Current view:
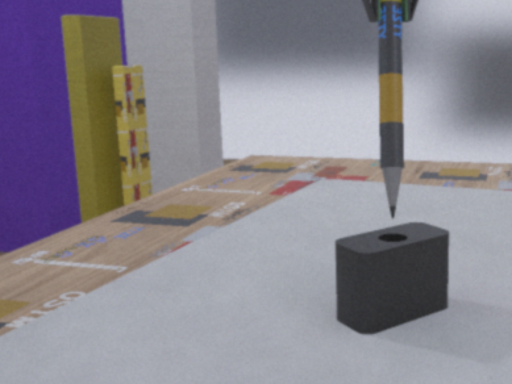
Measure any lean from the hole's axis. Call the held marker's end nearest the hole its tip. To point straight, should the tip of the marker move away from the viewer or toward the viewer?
away
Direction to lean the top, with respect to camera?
Toward the camera.
